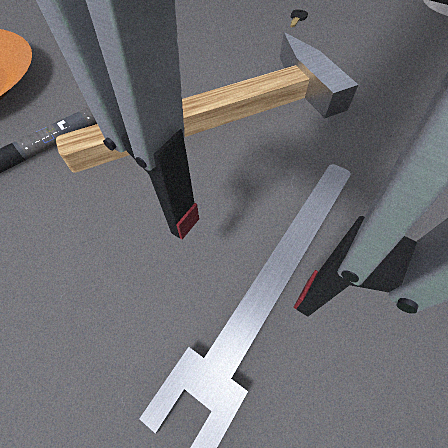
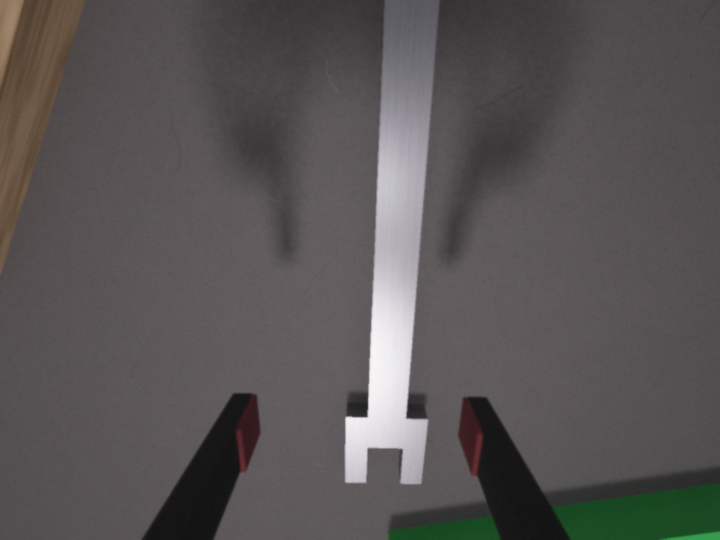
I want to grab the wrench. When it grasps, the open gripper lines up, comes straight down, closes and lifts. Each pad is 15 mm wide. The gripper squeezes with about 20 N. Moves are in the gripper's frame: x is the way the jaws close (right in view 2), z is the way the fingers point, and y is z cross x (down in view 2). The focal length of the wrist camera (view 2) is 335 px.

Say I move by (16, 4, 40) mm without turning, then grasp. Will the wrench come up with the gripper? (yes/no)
no

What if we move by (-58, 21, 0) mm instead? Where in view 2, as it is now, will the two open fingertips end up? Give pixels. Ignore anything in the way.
(86, 463) and (273, 466)

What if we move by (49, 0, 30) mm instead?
(406, 360) and (564, 362)

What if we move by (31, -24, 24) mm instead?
(363, 308) and (538, 311)

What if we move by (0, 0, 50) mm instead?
(292, 332) and (428, 334)
